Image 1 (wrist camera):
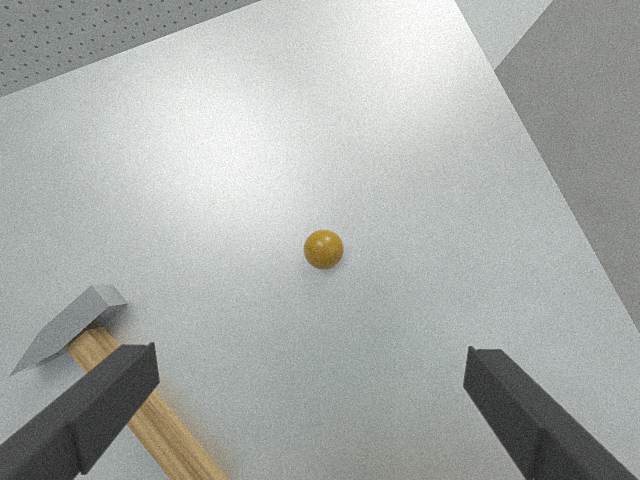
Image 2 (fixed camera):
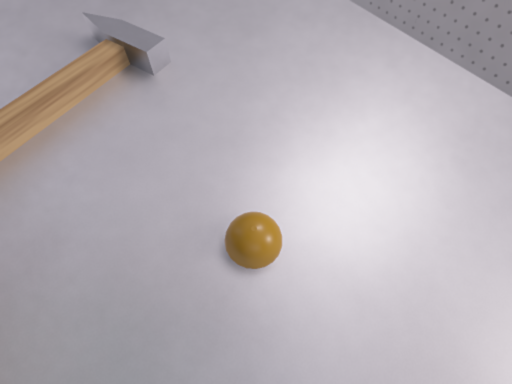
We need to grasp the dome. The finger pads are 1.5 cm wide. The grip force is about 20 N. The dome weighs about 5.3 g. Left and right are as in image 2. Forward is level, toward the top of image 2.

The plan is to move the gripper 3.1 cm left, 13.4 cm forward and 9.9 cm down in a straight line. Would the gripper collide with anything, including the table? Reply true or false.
false
